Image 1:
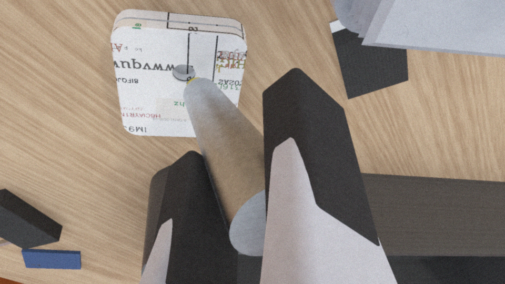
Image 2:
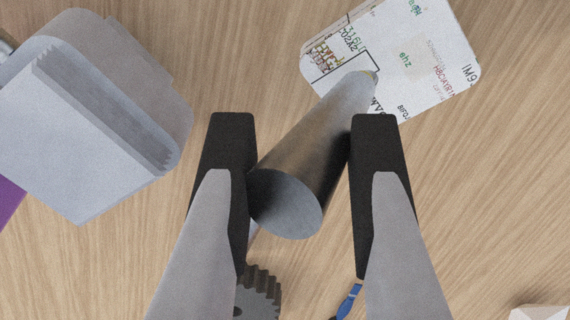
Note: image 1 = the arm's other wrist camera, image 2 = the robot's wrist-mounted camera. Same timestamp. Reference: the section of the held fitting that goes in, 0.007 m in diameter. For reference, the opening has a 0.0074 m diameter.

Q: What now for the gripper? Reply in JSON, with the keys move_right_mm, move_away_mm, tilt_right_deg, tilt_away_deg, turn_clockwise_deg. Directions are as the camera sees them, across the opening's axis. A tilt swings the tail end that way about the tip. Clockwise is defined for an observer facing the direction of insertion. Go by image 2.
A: {"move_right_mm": 1.3, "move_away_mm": 3.8, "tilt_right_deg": 20, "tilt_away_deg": 8, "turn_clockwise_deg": 0}
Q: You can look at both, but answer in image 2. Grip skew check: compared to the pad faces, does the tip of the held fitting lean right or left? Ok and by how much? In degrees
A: Right, 22°
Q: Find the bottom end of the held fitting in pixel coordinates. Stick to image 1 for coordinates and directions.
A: (196, 87)
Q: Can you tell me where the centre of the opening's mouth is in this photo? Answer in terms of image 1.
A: (184, 74)
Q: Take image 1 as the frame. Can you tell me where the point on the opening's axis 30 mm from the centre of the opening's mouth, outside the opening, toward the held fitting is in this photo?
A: (181, 145)
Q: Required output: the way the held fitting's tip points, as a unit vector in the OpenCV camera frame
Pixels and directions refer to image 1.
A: [-0.36, -0.53, 0.76]
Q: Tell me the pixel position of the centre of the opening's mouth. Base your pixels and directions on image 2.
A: (366, 80)
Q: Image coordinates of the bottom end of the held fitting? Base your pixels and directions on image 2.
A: (362, 80)
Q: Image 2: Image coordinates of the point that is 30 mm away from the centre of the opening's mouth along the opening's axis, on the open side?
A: (378, 134)
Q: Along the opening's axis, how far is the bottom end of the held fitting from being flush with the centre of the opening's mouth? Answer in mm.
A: 5.9 mm
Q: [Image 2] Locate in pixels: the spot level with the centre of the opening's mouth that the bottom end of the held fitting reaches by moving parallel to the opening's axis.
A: (360, 71)
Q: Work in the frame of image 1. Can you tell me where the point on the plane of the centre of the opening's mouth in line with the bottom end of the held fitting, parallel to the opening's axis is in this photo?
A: (196, 75)
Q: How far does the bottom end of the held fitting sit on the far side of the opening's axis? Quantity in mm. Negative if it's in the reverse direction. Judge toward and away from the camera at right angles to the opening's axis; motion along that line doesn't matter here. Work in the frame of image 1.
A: 0.1
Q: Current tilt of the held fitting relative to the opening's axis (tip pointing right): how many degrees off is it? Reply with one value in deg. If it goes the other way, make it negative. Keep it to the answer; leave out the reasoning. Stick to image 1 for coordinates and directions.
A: -14
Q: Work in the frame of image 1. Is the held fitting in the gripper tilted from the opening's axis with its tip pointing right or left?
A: Left
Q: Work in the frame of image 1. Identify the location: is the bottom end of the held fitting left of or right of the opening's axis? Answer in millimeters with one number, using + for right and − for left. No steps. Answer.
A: 4.0
